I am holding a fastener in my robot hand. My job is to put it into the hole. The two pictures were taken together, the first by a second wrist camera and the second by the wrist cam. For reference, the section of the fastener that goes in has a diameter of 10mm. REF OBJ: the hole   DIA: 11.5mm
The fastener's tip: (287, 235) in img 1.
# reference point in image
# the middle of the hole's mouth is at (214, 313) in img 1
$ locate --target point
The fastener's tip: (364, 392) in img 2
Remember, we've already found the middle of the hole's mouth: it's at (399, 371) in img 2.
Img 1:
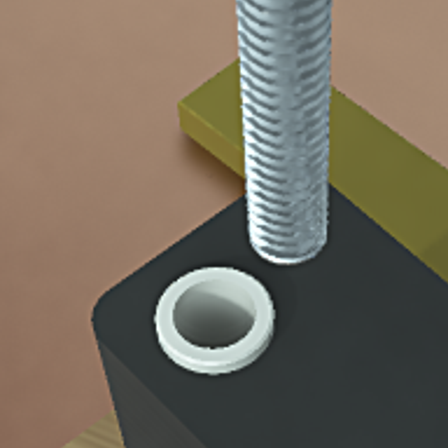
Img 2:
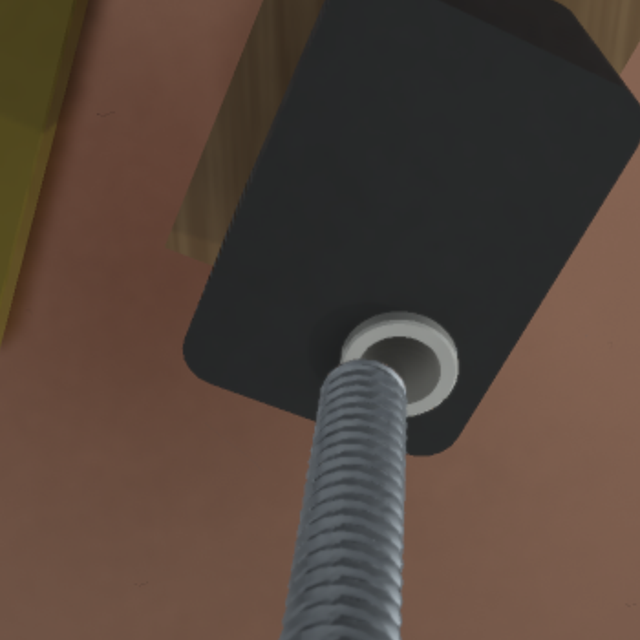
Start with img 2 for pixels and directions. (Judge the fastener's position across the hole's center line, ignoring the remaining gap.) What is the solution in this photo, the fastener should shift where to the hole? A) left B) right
B
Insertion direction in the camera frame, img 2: [-0.02, -0.42, 0.91]
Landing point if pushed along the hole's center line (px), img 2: (369, 311)
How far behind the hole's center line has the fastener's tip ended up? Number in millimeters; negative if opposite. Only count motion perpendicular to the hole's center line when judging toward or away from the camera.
-9.6
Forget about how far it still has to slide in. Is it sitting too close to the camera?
Yes
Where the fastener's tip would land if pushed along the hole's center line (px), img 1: (290, 314)
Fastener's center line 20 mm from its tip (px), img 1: (286, 122)
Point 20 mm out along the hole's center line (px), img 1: (202, 221)
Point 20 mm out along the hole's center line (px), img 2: (398, 474)
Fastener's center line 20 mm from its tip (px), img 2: (352, 521)
